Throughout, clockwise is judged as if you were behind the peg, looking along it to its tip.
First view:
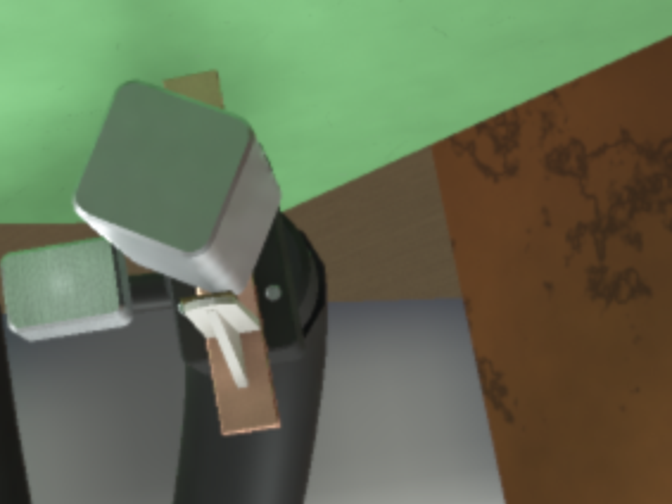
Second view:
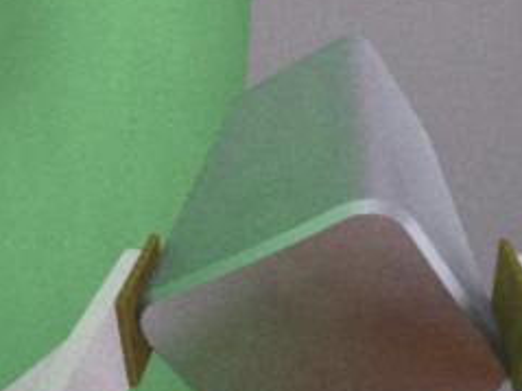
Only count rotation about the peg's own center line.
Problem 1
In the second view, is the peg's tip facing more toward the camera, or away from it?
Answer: away
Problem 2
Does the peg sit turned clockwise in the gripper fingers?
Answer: no
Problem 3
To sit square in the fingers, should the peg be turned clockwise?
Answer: yes
